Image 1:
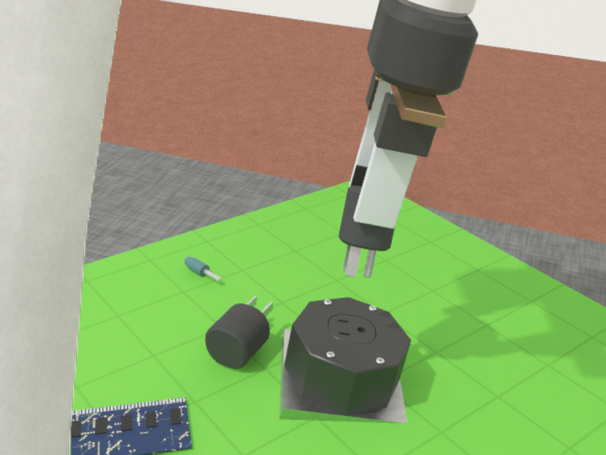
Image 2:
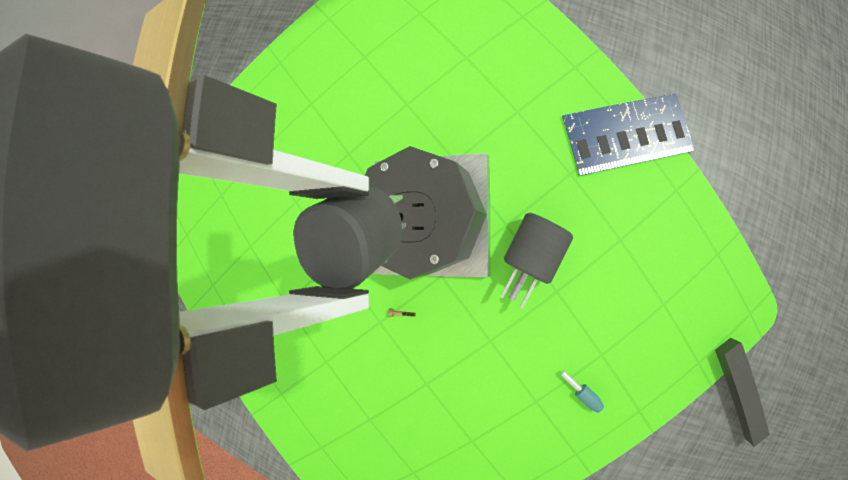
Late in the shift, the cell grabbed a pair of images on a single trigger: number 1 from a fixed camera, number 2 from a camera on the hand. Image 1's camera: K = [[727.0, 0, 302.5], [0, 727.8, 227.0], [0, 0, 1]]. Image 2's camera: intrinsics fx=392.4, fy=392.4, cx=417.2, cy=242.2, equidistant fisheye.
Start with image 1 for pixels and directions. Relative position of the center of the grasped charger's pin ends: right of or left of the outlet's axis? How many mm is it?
left, 4.5 mm

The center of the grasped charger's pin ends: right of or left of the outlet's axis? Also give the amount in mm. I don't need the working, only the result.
left, 4.5 mm

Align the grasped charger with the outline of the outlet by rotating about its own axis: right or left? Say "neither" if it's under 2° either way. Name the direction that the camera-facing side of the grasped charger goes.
neither

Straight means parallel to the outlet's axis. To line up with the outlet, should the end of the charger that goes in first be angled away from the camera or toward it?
away

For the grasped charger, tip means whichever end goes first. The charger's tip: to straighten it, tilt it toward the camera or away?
Away, by 20°.
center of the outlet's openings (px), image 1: [352, 328]
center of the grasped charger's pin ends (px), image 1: [357, 275]
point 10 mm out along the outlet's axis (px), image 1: [355, 315]
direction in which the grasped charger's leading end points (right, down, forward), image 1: [-0.19, 0.97, 0.16]
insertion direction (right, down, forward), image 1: [-0.16, 0.86, 0.49]
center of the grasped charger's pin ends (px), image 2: [387, 211]
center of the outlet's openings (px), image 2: [409, 216]
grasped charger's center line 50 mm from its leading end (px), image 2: [327, 250]
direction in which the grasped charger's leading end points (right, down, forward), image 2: [0.35, -0.33, 0.88]
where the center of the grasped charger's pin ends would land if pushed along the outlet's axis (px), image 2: [417, 216]
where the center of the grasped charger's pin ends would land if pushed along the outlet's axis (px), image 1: [344, 327]
